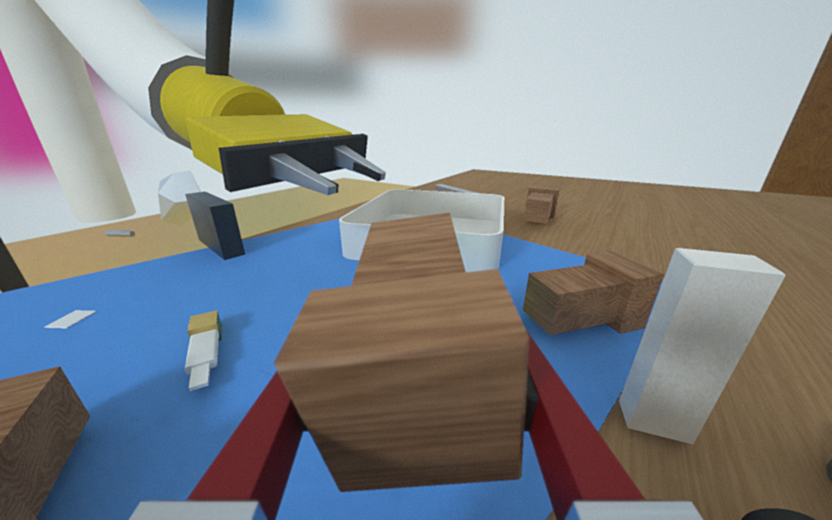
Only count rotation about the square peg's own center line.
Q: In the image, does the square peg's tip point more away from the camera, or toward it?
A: away

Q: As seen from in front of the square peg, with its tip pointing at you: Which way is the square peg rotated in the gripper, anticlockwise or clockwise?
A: clockwise

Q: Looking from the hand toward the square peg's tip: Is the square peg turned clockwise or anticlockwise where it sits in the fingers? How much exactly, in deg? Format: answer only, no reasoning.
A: 8° anticlockwise

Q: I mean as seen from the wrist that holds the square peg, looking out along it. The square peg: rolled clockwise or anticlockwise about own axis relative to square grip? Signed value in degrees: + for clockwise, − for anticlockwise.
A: -8

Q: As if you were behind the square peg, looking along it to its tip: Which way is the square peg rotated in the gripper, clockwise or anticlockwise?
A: anticlockwise
